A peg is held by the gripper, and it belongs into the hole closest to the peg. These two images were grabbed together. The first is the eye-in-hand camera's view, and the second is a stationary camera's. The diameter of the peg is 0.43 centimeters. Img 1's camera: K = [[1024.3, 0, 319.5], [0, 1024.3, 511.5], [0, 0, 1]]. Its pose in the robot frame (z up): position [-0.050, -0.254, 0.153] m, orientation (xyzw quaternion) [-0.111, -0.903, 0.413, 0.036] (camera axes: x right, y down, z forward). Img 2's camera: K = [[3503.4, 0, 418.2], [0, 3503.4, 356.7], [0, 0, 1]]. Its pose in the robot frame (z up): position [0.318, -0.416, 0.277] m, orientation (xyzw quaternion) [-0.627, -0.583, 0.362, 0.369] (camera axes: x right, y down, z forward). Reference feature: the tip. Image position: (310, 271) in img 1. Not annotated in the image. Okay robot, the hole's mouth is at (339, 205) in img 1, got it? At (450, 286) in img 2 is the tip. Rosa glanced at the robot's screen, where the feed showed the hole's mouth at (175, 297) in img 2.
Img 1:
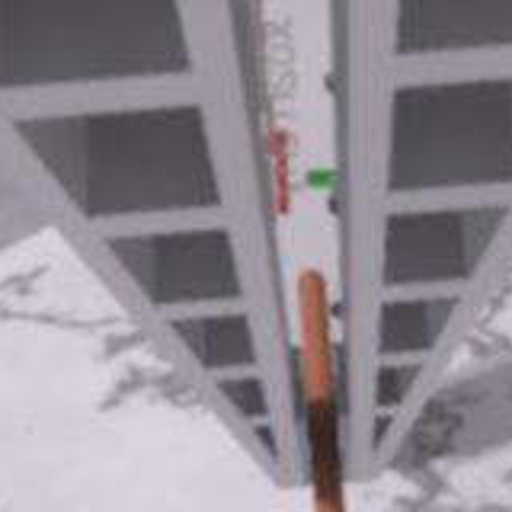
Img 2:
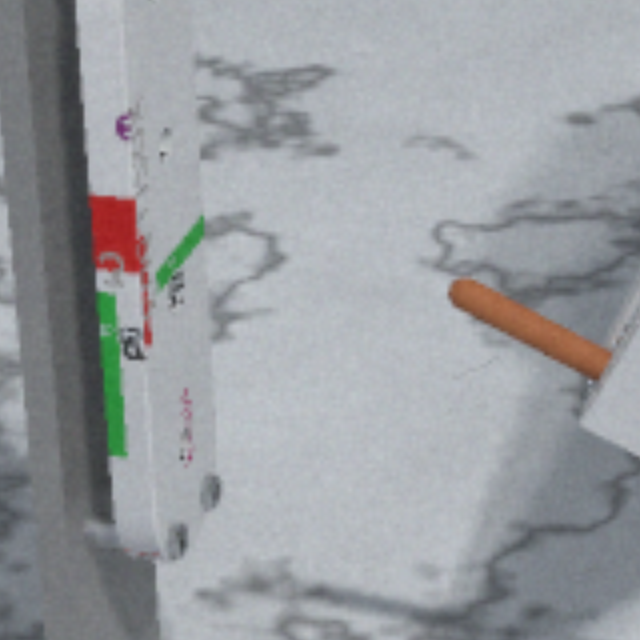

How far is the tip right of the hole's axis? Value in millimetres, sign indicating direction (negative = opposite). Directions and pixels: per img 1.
-2.1

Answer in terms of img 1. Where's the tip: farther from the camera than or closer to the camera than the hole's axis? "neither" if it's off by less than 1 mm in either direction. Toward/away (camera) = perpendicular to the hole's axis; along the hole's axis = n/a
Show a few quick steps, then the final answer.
Img 1: tip at (310, 271), hole at (339, 205)
Img 2: tip at (450, 286), hole at (175, 297)
Let g be the gap along the axis, d the offset away from img 1's camera, and s the offset to the right in img 1
s ≈ -2.1 mm
In img 1 it looks 10.4 mm out along the axis: 0.42 g + 0.91 d + 0.01 s = 10.4
In img 2 it looks 34.5 mm out along the axis: 0.94 g + 0.08 d + 0.32 s = 34.5
Solving: g = 37.9 mm, d = -6.1 mm
=> Closer

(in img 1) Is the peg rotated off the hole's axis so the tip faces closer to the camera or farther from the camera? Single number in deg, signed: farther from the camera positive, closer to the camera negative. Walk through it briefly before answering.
Tip at (310, 271)
30 mm back along its center line: (325, 452)
If it were straight, that would be at (283, 381)
The difference has a component of 78.1 px farther from the camera
At about 5.88 px/mm, that's 78.1 / 5.88 = 13.3 mm
Its tail end leans asin(13.3 / 30) = 26° that way, so its tip points closer to the camera
=> -26
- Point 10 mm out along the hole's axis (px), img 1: (333, 229)
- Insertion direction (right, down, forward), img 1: [0.11, -0.66, 0.75]
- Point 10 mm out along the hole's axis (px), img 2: (247, 306)
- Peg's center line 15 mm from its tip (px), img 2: (553, 340)
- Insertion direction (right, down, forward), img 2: [-0.96, -0.11, 0.26]
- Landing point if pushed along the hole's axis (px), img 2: (171, 255)
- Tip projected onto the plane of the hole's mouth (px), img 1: (335, 171)

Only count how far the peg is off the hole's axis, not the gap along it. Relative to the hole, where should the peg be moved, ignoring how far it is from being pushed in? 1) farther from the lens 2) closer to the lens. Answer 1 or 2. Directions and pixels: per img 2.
1

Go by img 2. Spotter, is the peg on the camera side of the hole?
Yes
